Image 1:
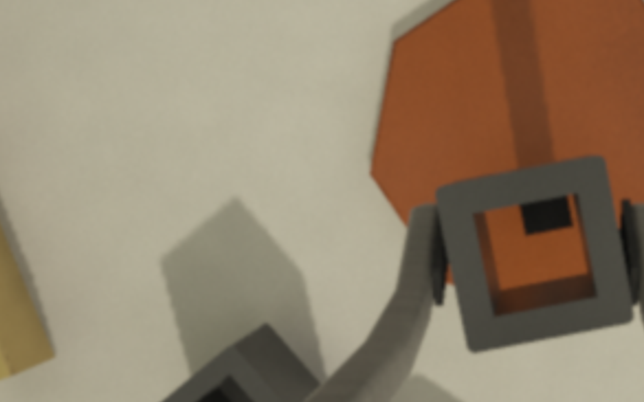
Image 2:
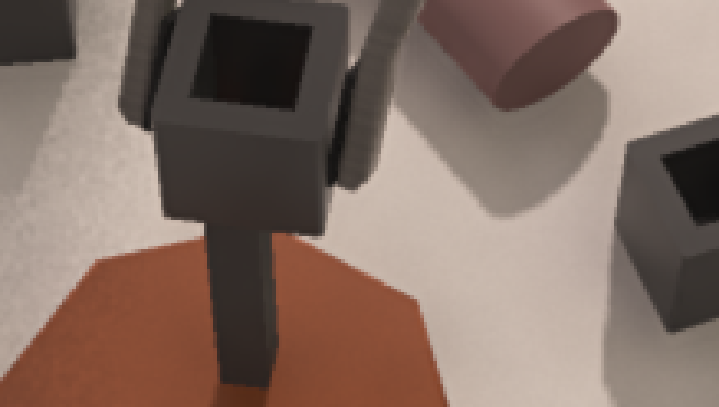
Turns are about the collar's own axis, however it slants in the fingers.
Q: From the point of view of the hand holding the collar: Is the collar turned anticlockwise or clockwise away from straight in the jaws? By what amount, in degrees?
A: anticlockwise, 11°

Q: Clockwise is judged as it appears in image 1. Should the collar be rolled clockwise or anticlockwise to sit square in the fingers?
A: clockwise

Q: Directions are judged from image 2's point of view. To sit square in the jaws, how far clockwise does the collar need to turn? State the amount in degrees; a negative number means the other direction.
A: 11

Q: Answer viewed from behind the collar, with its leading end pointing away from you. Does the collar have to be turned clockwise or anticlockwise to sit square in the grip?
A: clockwise
